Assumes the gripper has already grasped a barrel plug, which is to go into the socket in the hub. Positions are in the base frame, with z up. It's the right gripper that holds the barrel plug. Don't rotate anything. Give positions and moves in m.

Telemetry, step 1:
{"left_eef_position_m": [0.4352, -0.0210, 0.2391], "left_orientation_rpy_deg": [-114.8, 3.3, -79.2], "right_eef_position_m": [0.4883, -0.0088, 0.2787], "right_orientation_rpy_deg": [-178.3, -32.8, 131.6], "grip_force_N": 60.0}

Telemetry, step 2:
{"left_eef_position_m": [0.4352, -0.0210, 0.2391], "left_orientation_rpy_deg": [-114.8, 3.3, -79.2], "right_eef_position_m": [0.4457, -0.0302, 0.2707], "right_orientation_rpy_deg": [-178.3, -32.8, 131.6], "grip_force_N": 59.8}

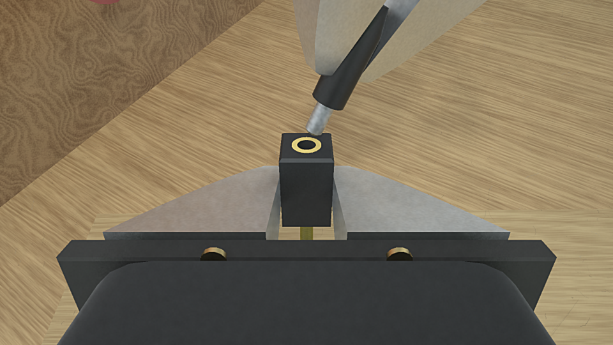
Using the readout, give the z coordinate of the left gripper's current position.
0.2391 m
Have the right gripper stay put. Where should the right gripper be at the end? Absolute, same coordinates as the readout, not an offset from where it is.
[0.4457, -0.0302, 0.2707]
